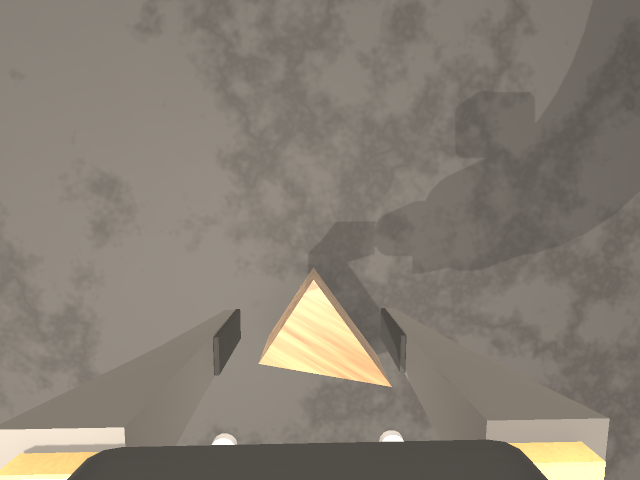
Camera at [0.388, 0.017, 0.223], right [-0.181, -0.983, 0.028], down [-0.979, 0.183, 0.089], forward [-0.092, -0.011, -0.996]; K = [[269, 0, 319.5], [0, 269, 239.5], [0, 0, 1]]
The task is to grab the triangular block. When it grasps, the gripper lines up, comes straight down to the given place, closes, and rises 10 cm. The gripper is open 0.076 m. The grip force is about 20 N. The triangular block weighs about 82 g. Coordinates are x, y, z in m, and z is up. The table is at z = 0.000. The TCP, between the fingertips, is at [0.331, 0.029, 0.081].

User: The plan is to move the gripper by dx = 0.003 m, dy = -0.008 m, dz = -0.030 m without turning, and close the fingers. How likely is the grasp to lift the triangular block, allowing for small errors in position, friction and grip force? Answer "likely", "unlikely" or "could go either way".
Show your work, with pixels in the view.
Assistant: Open fingertips: [264, 298] and [380, 298]
Their height above the table: 0.050 m
Way in: clear.
Between the pads: nothing. They close 0.007 m short of it.
Answer: unlikely
